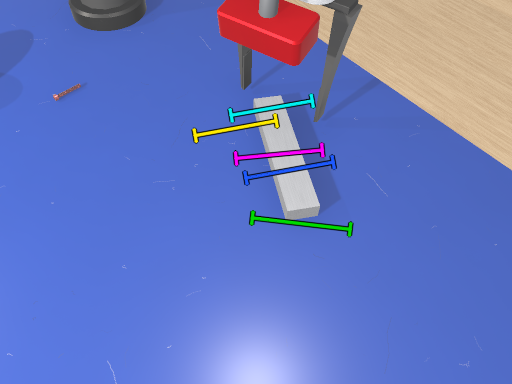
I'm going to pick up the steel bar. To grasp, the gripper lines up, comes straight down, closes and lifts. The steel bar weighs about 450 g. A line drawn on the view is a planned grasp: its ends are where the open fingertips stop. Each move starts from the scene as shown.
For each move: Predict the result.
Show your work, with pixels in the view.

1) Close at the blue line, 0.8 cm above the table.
Open fingertips: (245, 177) and (333, 162)
Way in: clear.
The fingers overlap it by 0.7 cm from their tips.
Width at the pads: 2.8 cm
Once gripped, the pads press on it head-on.
Weight: about 450 g
Center of mass: (283, 152), 2.1 cm horizontally from the middle of where it's gripped
The pads can hold that.
Answer: It's held firmly, and lifts cleanly.

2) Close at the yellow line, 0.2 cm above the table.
Open fingertips: (195, 135) and (276, 120)
Way in: a finger hits the steel bar at (276, 106).
Answer: A finger hits the steel bar on the way in.

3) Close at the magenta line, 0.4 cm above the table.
Open fingertips: (236, 158) and (322, 150)
Way in: clear.
The fingers overlap it by 1.1 cm from their tips.
Width at the pads: 2.8 cm
Once gripped, the pads press on it head-on.
Weight: about 450 g
Center of mass: (283, 152), 0.2 cm horizontally from the middle of where it's gripped
The pads can hold that.
Answer: It's held firmly, and lifts cleanly.
